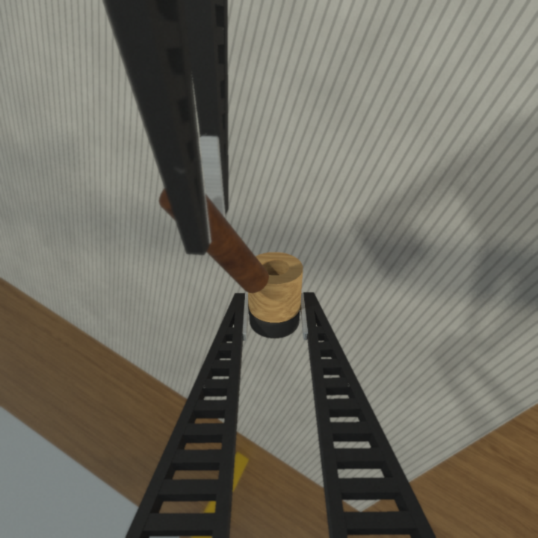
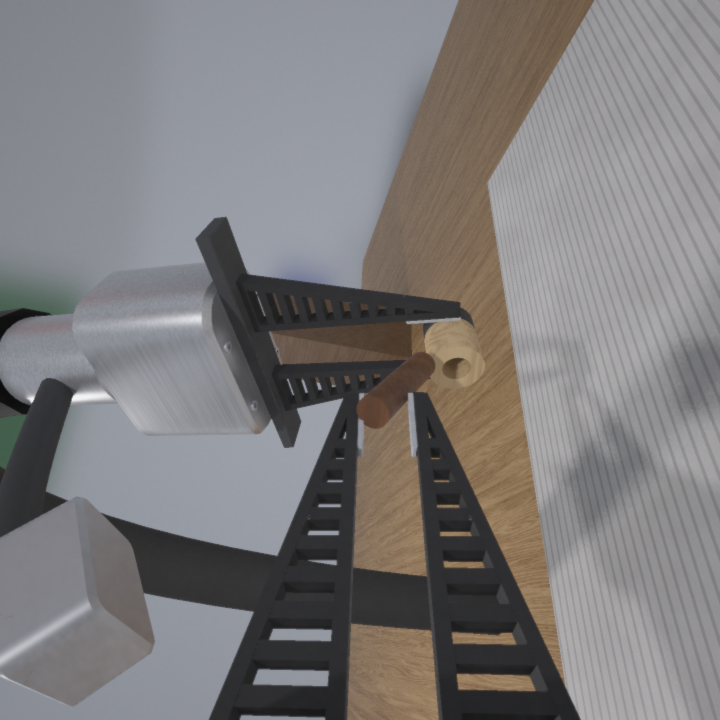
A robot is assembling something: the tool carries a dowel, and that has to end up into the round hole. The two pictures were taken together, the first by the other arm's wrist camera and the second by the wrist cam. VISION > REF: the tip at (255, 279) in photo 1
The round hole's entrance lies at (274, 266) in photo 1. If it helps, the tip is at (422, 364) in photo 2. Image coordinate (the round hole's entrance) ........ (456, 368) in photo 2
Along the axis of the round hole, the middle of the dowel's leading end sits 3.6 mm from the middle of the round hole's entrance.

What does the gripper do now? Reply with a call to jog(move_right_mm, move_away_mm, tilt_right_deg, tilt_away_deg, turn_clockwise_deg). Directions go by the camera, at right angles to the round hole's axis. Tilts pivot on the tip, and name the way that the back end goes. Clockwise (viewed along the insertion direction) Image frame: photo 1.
jog(7.2, 12.9, 23, 23, 0)
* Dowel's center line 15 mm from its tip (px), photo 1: (234, 257)
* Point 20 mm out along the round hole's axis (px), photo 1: (275, 219)
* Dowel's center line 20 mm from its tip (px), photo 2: (403, 383)
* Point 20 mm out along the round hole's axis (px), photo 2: (464, 406)
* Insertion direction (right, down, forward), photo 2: [0.03, -0.65, 0.76]
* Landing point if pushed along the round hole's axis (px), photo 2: (421, 358)
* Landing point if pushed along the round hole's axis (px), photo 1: (255, 288)
